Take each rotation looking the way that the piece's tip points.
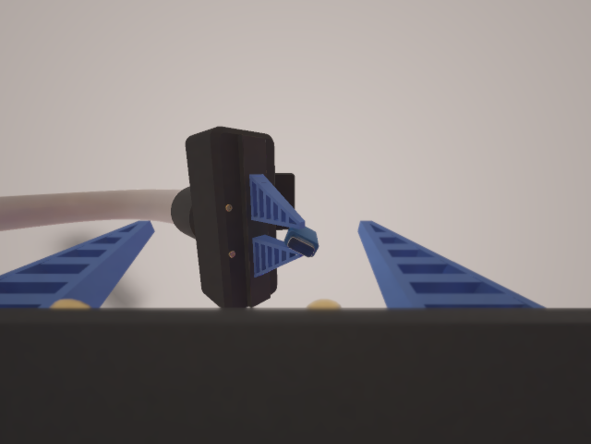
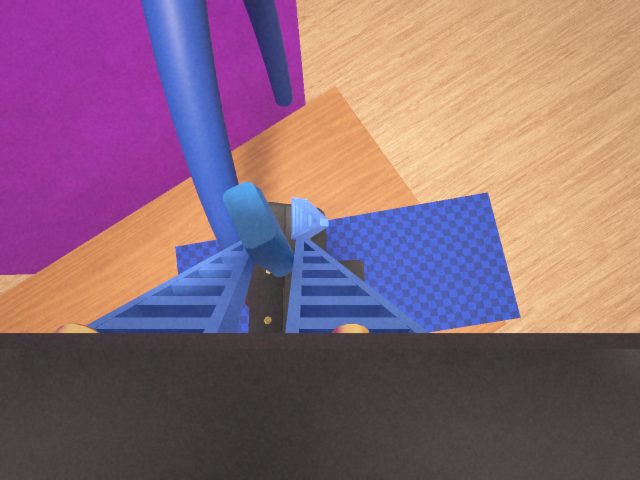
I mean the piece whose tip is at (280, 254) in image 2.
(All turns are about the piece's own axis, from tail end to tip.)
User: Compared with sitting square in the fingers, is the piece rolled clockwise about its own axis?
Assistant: No
